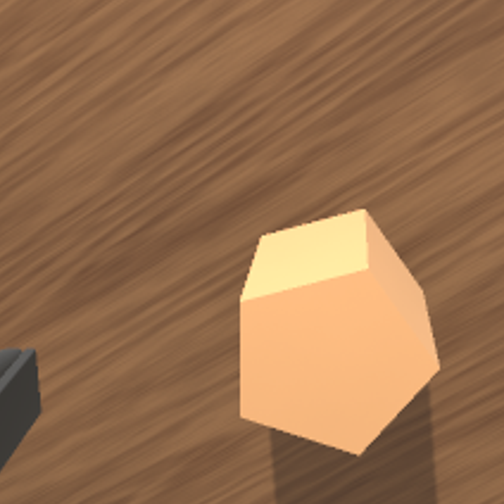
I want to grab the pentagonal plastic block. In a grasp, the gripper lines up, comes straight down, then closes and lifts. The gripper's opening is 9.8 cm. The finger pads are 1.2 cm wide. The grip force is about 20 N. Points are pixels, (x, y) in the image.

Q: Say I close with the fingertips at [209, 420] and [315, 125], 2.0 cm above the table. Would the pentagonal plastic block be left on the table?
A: No
